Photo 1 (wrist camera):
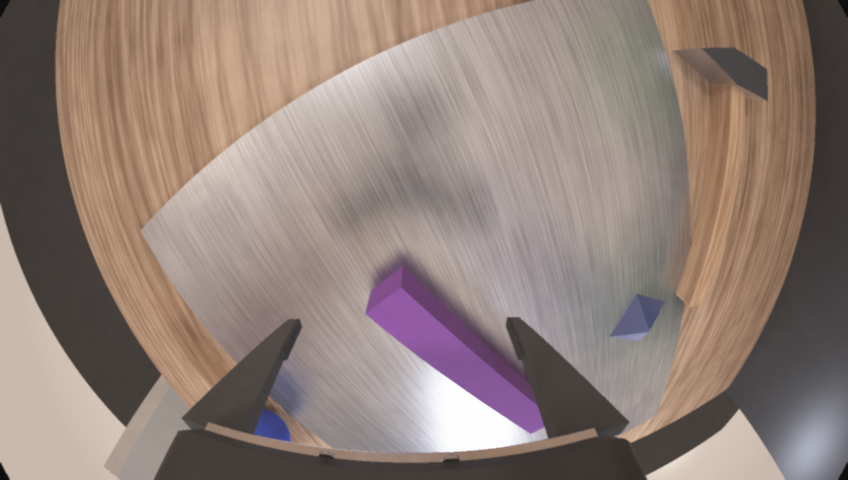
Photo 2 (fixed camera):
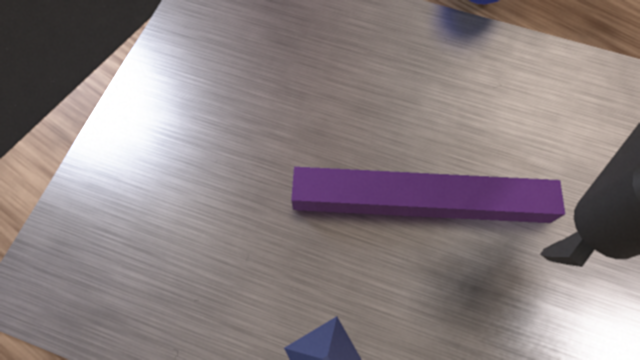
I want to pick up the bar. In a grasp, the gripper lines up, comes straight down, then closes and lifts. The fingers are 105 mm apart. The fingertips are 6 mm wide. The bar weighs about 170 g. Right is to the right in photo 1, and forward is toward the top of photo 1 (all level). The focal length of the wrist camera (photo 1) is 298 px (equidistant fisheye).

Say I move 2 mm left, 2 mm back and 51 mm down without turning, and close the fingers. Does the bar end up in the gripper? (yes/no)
no
